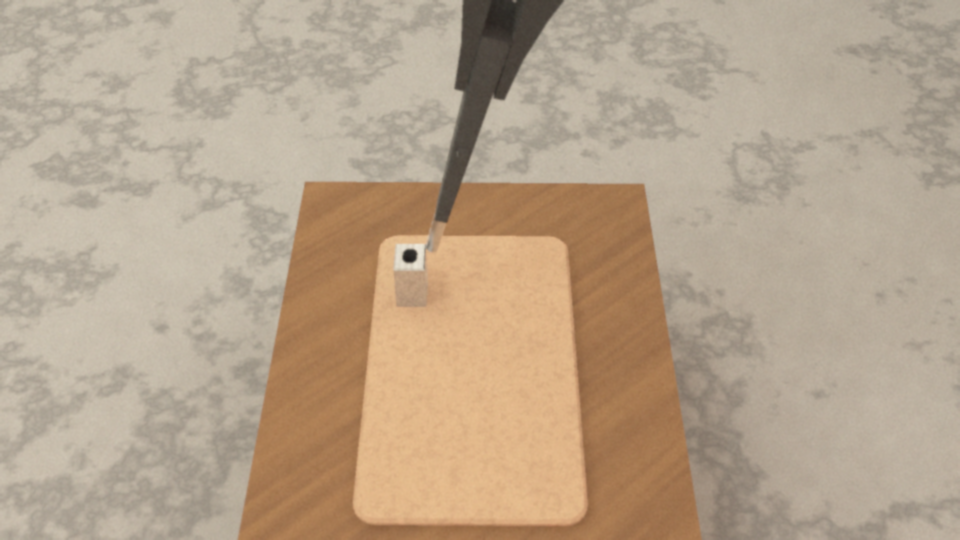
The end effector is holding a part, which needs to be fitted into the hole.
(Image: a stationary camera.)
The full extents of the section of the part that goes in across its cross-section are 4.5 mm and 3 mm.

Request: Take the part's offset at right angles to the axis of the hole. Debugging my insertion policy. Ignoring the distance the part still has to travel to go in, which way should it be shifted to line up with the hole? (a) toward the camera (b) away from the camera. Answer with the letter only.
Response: b
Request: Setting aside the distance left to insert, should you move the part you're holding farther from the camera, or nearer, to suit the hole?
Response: Farther
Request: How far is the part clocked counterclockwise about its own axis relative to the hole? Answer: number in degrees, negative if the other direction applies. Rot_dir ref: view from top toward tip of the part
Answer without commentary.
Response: -4
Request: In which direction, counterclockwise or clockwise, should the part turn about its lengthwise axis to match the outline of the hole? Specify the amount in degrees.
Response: 4 deg counterclockwise
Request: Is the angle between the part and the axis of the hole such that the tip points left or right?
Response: left
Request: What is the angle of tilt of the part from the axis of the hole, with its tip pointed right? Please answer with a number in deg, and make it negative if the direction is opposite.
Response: -12
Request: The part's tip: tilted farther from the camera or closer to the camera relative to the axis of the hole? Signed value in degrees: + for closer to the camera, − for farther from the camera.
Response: -6
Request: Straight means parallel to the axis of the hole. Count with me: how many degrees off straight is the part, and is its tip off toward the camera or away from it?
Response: 6 degrees, away from the camera.
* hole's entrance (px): (409, 255)
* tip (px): (432, 245)
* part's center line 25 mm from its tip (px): (453, 171)
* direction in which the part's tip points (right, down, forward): [-0.22, 0.61, 0.76]
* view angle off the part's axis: 41 deg
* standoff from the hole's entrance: 3.7 mm
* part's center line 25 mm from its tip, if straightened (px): (428, 163)
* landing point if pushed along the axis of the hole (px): (432, 256)
